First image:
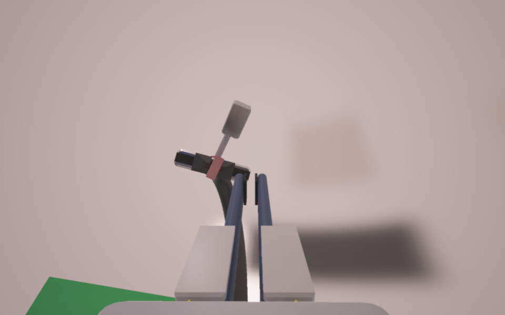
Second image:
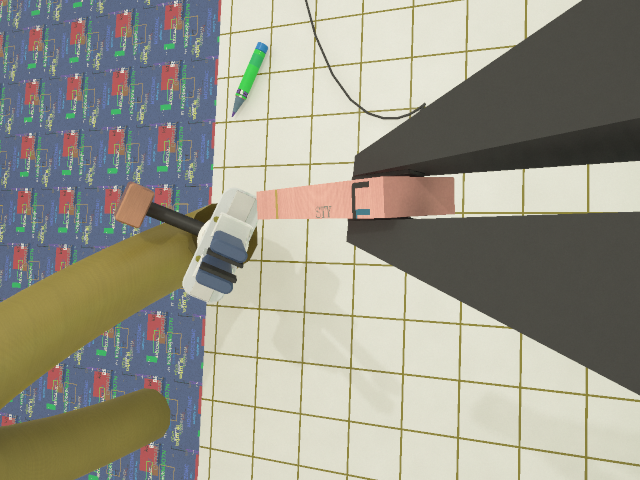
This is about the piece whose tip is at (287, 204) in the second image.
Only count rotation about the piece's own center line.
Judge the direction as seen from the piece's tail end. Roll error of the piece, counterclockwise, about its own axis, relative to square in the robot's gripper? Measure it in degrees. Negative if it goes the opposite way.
10

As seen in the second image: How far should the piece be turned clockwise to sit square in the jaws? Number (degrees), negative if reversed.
10

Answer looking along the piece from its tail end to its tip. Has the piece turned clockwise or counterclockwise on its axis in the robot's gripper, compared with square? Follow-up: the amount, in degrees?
Counterclockwise, 10 degrees

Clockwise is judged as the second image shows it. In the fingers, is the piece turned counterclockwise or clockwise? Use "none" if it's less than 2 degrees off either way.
Counterclockwise
